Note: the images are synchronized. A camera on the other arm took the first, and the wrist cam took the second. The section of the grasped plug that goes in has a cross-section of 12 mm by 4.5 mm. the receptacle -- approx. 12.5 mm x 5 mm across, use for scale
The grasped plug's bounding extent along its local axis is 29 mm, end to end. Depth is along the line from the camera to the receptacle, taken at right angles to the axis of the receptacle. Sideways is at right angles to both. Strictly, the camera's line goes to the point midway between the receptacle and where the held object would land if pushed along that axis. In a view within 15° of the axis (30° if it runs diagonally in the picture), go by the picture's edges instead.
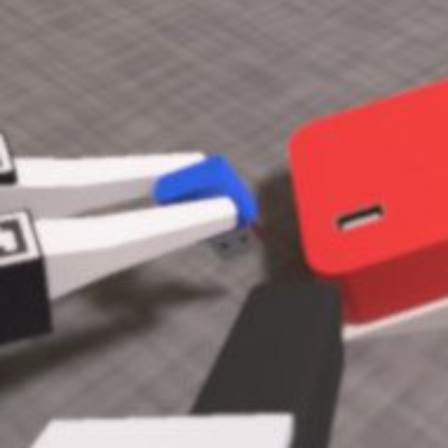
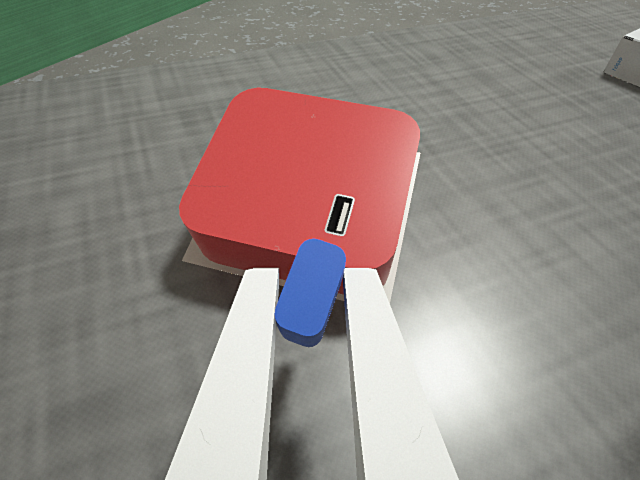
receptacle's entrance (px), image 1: [359, 217]
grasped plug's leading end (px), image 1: [244, 248]
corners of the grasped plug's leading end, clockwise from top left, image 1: [222, 249], [265, 234], [265, 247], [222, 263]
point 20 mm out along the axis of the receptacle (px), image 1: [339, 160]
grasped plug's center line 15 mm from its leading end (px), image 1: [216, 213]
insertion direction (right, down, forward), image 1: [0.19, 0.75, 0.63]
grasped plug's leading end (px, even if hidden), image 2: [311, 312]
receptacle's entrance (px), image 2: [339, 214]
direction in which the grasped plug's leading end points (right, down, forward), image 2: [-0.01, 0.34, 0.94]
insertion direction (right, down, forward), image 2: [0.04, 0.48, 0.88]
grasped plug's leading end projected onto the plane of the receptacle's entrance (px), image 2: [311, 315]
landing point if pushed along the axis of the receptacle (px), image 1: [246, 254]
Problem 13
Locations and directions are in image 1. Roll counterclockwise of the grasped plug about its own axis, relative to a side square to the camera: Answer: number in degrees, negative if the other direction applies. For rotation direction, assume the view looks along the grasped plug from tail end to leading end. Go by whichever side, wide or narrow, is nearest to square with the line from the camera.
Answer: -25.7
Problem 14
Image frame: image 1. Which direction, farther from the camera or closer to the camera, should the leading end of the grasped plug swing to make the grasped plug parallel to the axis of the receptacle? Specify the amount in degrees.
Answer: 3.8 deg closer
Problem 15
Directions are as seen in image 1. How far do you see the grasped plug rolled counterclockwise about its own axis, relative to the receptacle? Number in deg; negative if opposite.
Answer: -4.4
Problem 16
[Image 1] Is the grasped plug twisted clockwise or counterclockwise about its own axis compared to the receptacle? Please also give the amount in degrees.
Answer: 4.4 deg clockwise
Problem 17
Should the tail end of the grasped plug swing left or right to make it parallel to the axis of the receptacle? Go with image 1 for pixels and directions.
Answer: right
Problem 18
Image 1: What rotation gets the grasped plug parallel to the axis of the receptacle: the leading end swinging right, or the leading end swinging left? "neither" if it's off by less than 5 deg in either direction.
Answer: left
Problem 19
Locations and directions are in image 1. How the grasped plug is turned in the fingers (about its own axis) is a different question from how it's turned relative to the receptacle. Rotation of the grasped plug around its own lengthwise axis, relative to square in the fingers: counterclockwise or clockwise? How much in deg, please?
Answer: 20.2 deg clockwise
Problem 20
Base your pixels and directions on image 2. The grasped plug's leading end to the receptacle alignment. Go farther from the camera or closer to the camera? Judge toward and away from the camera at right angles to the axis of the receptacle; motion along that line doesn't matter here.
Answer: farther
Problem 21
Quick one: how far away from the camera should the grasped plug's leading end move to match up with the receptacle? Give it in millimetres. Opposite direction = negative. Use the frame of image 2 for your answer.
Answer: 29.5
